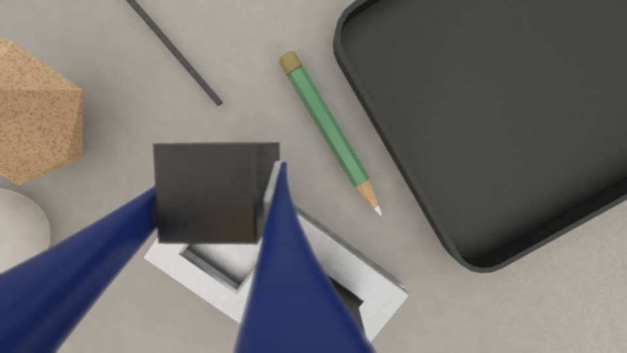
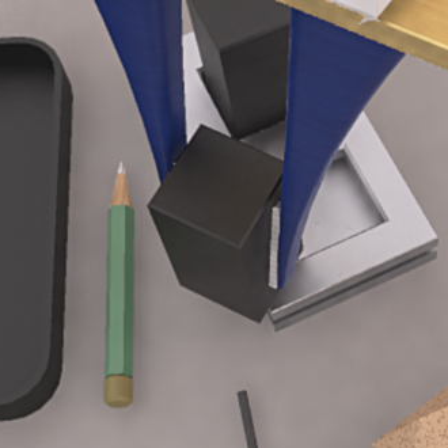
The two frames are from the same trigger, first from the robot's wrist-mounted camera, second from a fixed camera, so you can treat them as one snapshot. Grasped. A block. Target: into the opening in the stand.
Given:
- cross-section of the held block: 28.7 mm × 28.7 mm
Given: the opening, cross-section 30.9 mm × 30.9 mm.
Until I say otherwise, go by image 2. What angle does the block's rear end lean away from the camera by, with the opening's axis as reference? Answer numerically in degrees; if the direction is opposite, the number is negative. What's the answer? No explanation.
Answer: -1
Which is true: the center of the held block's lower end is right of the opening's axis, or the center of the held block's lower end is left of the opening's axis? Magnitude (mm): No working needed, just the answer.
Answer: Left, 28.9 mm
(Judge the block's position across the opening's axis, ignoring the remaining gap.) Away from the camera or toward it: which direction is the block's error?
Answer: Toward the camera.
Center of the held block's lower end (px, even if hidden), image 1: (248, 174)
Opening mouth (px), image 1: (228, 246)
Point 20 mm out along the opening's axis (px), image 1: (215, 263)
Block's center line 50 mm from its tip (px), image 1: (211, 192)
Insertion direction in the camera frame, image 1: [0.01, -0.12, 0.99]
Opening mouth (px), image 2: (321, 200)
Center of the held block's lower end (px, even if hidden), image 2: (242, 268)
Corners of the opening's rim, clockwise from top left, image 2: (258, 182), (343, 146), (385, 219), (298, 258)
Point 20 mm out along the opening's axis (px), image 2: (318, 169)
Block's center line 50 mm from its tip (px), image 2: (222, 193)
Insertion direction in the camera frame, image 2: [0.01, 0.38, 0.92]
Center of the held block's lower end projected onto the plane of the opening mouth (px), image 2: (243, 270)
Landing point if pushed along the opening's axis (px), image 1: (248, 174)
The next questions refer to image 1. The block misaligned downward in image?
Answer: No
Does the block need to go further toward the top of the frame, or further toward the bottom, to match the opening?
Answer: Further toward the bottom
